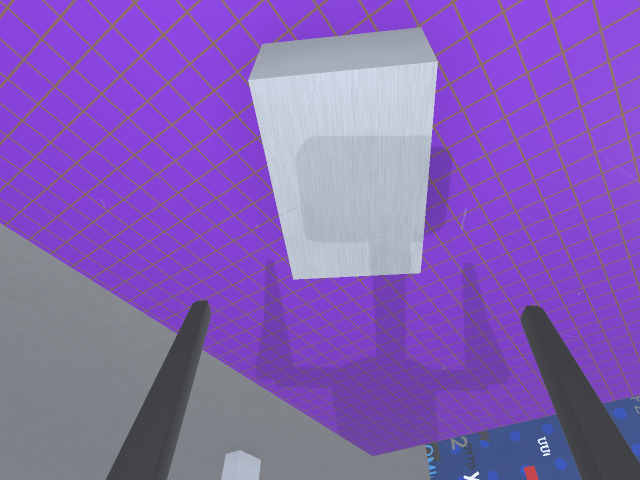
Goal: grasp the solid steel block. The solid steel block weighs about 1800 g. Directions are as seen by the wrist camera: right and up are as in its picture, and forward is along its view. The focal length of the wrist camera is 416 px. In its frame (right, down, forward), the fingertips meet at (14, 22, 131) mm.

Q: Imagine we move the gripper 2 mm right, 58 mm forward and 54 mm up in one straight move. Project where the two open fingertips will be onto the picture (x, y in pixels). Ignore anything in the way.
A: (248, 168) and (465, 169)

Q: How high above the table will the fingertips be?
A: 14 mm

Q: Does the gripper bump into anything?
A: No.
